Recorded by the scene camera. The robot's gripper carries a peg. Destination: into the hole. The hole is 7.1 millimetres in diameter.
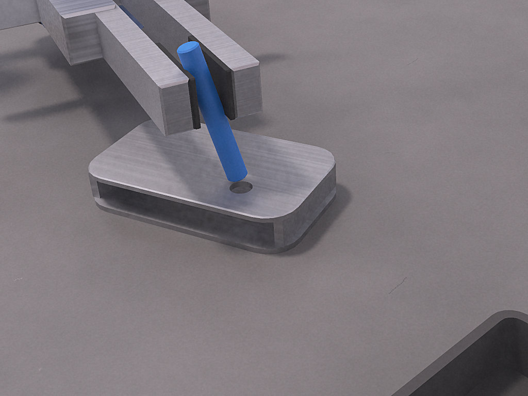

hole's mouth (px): [241, 187]
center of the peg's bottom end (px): [237, 176]
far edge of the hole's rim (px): [240, 181]
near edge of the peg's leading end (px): [238, 181]
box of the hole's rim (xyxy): [229, 181, 252, 193]
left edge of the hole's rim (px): [229, 188]
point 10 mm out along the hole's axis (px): [238, 158]
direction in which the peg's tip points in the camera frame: [0.30, 0.79, 0.53]
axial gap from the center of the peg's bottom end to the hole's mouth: 1.7 mm
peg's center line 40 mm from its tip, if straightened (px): [226, 53]
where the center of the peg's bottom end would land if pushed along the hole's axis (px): [238, 181]
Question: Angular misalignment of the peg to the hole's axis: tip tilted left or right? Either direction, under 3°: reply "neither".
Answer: right
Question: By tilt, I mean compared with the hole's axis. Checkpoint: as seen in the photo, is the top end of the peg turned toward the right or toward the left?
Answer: left
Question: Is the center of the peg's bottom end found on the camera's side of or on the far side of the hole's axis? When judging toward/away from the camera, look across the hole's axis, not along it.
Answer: far side
